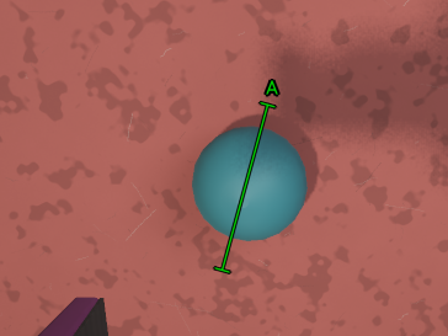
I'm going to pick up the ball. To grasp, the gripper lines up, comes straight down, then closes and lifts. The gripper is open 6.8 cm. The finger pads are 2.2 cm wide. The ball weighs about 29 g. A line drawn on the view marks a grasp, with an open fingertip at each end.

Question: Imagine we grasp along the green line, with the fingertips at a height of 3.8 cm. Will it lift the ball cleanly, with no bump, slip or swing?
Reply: No
